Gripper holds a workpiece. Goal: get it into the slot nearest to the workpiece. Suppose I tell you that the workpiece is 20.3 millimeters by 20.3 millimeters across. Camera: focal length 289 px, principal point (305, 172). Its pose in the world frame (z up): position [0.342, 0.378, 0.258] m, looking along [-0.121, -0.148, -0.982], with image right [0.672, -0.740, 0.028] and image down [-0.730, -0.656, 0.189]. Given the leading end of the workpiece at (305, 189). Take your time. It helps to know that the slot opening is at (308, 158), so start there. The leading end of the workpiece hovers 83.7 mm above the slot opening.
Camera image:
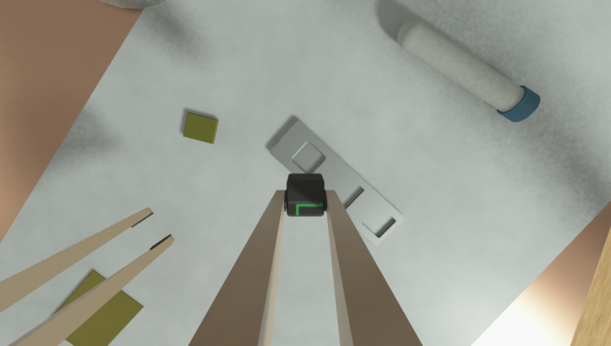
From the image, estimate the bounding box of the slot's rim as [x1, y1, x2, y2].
[291, 141, 325, 175]
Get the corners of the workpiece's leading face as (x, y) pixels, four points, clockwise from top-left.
(289, 174), (320, 174), (320, 204), (289, 204)
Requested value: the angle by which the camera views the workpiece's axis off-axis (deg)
14 deg
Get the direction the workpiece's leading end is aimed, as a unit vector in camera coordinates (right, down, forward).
[-0.01, -0.18, 0.98]
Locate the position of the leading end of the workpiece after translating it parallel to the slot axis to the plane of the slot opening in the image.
(302, 166)
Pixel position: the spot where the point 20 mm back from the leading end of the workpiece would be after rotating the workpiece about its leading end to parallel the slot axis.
(306, 198)
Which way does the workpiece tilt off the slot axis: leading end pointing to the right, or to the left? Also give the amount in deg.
Right, 1 deg
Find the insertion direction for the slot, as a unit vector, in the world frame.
[0.00, 0.00, -1.00]
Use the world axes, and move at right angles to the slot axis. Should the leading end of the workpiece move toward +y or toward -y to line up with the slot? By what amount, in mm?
+y, 0.6 mm
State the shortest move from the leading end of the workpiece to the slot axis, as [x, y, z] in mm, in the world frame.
[8.7, 0.6, 0.0]
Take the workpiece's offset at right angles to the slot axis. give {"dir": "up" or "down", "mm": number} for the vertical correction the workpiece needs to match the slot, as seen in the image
{"dir": "up", "mm": 6.9}
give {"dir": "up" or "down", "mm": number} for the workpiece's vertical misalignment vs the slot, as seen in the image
{"dir": "down", "mm": 6.9}
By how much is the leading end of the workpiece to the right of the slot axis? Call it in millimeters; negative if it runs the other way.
-5.4
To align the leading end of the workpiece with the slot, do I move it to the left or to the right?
Right
